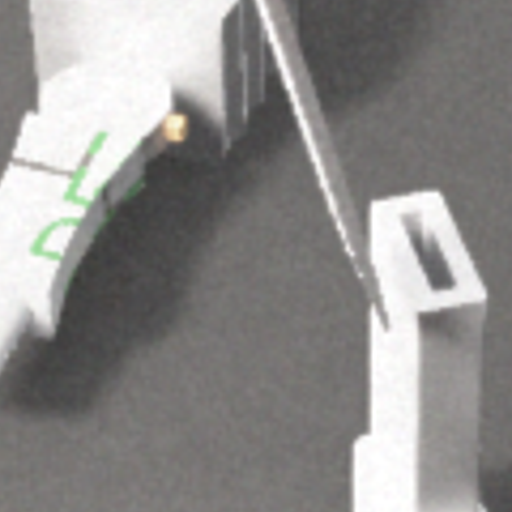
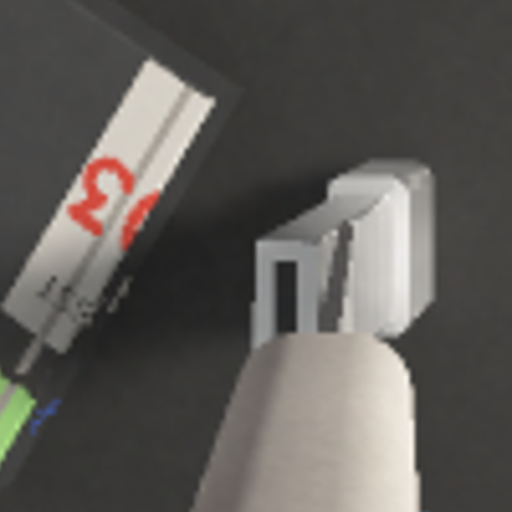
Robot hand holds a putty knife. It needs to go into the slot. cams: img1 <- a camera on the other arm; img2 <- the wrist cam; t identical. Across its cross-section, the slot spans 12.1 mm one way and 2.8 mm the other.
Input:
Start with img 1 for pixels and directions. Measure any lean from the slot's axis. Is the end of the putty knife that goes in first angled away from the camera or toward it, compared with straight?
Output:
away

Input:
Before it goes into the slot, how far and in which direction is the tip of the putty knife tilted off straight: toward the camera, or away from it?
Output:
4° away from the camera

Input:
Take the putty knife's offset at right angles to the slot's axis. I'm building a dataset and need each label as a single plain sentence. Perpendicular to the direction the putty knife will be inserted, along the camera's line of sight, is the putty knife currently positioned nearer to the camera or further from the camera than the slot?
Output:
It is positioned nearer to the camera.

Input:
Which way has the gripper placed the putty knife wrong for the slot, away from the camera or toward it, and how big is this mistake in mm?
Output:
Toward the camera, 7.3 mm.

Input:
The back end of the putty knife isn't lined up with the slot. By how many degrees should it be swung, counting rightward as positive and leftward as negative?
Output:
+13°

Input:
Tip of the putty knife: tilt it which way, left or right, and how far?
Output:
13° to the left

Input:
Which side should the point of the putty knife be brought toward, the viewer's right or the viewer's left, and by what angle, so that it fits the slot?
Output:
The viewer's left, 13°

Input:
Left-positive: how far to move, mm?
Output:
-5.4 mm
